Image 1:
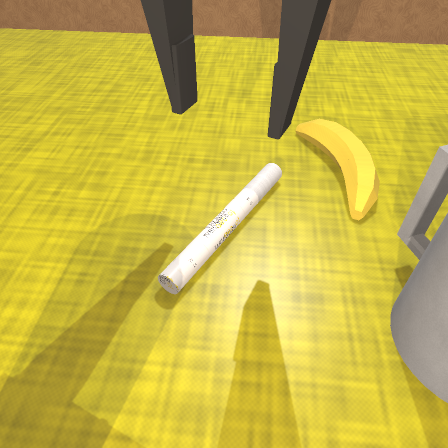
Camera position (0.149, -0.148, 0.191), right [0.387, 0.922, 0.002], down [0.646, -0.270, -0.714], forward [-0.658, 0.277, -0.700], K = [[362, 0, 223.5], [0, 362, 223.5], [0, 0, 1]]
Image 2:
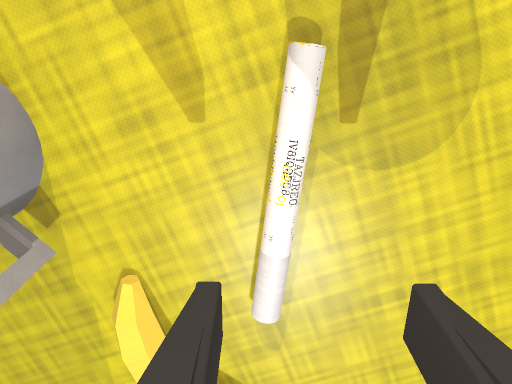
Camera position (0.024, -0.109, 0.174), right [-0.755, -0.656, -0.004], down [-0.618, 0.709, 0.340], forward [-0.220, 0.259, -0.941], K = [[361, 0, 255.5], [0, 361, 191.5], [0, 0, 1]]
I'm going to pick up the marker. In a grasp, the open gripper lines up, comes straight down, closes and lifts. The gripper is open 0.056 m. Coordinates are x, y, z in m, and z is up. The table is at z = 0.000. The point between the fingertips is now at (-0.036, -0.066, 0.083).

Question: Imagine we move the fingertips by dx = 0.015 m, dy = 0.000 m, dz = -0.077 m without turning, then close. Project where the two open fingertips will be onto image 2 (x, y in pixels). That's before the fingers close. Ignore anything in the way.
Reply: (212, 192) and (325, 193)

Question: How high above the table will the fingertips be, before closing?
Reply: 0.006 m

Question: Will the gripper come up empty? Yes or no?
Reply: No

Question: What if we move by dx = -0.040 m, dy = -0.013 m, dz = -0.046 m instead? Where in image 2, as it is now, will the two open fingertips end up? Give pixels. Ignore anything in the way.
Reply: (321, 272) and (449, 273)

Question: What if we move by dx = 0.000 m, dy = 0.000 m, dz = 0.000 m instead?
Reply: (221, 310) and (406, 312)

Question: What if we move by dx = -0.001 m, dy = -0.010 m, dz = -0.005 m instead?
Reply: (246, 280) and (427, 282)

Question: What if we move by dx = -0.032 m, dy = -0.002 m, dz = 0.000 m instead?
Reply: (303, 361) and (477, 363)

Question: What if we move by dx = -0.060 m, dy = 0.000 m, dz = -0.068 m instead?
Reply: (324, 288) and (432, 289)

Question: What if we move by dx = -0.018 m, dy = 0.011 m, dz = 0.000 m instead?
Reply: (243, 360) and (417, 362)

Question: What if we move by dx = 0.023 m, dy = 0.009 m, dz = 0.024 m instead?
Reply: (111, 349) and (351, 351)
